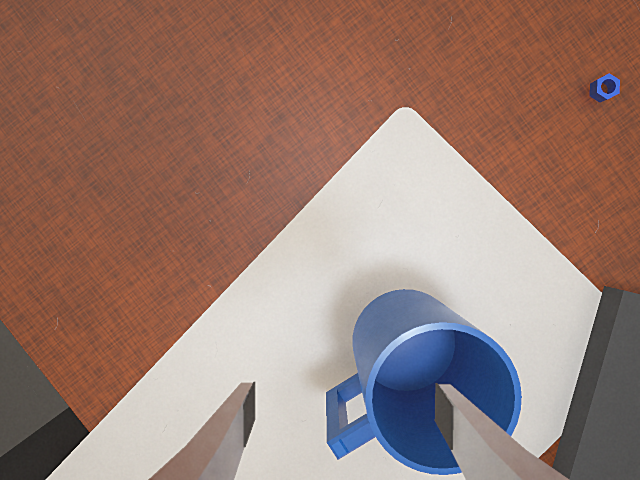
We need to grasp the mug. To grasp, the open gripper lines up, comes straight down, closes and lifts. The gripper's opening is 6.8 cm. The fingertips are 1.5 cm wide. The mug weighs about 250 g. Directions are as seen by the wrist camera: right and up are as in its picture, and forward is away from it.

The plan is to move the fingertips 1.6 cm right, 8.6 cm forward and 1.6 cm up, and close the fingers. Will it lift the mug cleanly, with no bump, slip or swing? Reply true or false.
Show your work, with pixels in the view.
Open fingertips: (306, 316) and (421, 317)
Their height above the table: 6.8 cm
Way in: a finger hits the mug at (435, 323).
Answer: false
